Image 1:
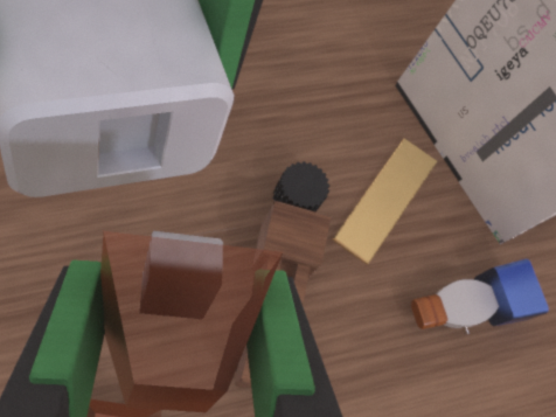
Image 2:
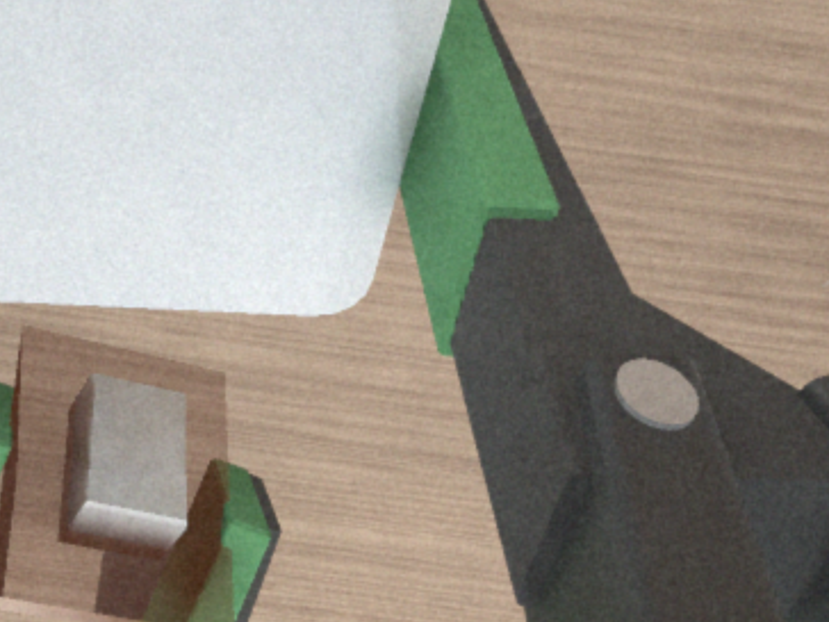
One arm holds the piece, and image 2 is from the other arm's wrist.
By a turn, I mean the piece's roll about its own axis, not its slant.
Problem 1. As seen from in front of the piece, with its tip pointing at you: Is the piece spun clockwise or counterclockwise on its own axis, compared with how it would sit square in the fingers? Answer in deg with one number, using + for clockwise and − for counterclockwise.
-8
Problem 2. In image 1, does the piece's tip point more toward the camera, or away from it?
away
